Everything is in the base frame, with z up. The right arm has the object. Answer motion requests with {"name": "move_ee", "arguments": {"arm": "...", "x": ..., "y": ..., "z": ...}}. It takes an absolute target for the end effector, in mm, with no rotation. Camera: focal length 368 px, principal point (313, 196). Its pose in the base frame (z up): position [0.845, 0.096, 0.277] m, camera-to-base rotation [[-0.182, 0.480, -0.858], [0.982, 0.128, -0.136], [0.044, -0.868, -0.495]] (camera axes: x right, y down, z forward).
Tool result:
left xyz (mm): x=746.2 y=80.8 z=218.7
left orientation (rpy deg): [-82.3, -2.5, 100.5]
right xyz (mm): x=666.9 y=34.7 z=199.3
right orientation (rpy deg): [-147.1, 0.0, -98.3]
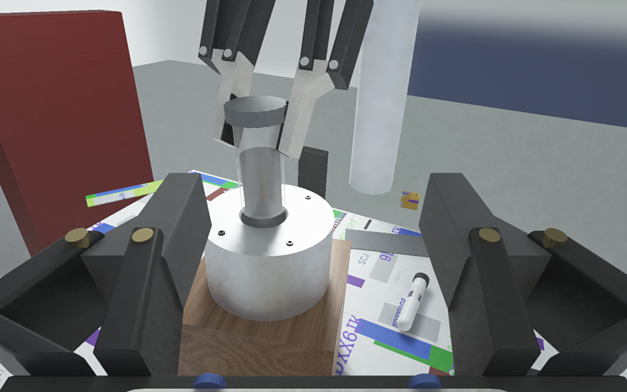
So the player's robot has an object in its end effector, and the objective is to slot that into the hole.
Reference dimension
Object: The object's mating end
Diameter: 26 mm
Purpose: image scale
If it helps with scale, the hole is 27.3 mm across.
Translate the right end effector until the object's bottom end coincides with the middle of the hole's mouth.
{"name": "move_ee", "arguments": {"arm": "right", "x": 667.5, "y": 34.6, "z": 195.9}}

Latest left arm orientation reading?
[-82.3, -2.5, 100.5]
